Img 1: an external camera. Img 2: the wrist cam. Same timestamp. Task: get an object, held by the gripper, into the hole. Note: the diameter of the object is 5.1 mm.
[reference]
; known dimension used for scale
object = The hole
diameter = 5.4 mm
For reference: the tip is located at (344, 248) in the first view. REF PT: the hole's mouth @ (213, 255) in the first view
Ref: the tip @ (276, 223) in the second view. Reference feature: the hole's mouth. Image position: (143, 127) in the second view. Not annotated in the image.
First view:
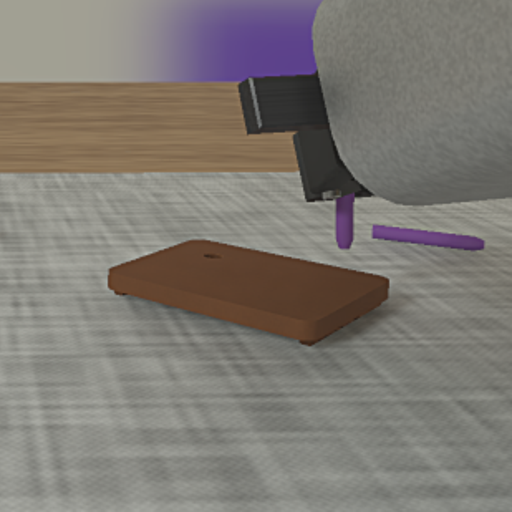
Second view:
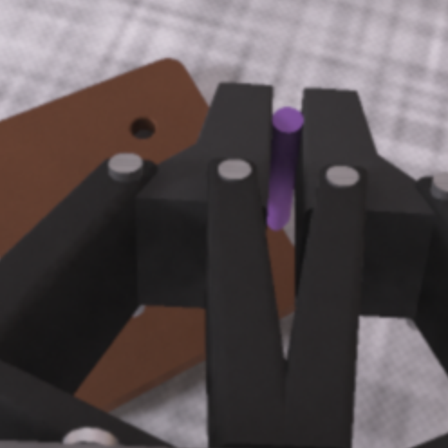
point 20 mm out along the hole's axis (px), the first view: (215, 192)
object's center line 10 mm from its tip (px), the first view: (344, 214)
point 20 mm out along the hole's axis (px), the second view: (137, 74)
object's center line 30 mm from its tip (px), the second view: (285, 139)
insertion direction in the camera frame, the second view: [-0.10, 0.59, 0.80]
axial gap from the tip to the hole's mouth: 6.7 mm
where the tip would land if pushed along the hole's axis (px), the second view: (273, 237)
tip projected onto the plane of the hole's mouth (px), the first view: (343, 270)

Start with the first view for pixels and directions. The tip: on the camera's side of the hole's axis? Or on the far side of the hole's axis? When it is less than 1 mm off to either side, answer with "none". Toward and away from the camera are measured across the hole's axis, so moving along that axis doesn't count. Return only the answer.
camera's side

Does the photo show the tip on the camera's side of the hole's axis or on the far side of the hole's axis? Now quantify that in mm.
camera's side, 4.7 mm

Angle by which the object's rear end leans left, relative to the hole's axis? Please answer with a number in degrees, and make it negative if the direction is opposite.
2

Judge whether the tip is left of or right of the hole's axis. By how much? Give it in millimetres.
right, 37.6 mm

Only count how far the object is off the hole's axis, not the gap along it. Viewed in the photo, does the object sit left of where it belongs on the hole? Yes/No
No
